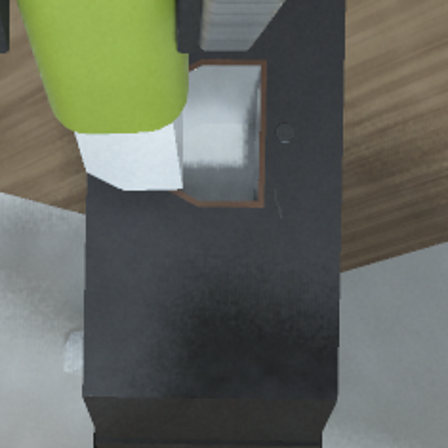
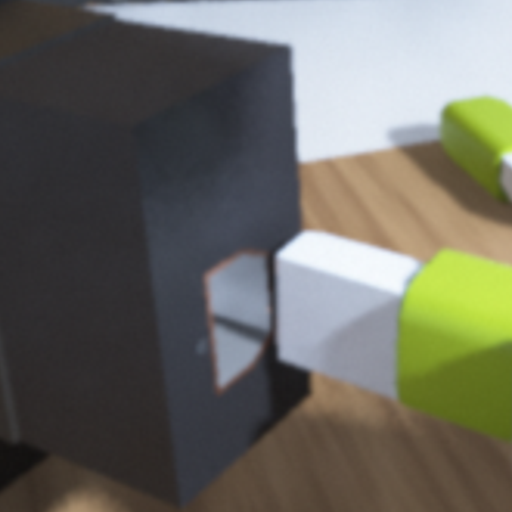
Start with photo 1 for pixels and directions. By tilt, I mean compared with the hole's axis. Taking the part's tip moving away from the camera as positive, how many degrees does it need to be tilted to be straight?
4°

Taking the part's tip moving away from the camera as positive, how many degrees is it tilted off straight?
-4°

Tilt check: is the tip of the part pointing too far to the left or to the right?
right

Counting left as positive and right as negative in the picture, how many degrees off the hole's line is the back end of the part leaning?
3°

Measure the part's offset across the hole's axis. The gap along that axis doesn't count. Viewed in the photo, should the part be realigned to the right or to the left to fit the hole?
Right

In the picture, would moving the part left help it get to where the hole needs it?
No

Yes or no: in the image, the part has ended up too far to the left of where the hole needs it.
Yes
